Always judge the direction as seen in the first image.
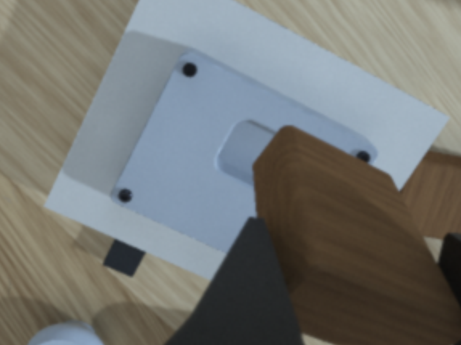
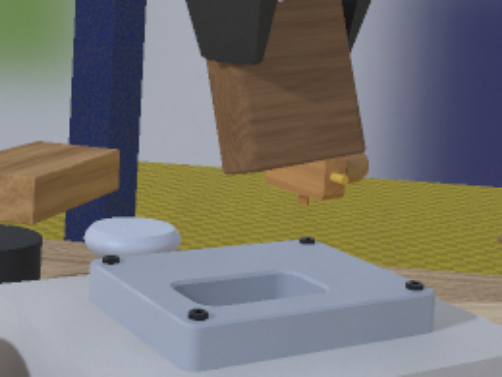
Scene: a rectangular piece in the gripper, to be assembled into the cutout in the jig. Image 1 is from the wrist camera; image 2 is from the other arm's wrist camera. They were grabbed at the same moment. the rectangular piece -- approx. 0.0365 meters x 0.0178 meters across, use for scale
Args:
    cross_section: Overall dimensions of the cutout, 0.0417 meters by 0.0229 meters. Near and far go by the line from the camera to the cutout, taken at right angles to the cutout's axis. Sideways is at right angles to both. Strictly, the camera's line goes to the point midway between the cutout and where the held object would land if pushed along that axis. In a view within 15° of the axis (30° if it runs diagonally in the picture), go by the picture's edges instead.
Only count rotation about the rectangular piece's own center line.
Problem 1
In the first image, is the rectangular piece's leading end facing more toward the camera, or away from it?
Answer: away

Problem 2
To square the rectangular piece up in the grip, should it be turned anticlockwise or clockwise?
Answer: anticlockwise

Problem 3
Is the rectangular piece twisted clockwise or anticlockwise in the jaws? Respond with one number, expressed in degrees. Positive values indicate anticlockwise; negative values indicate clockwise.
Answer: -25
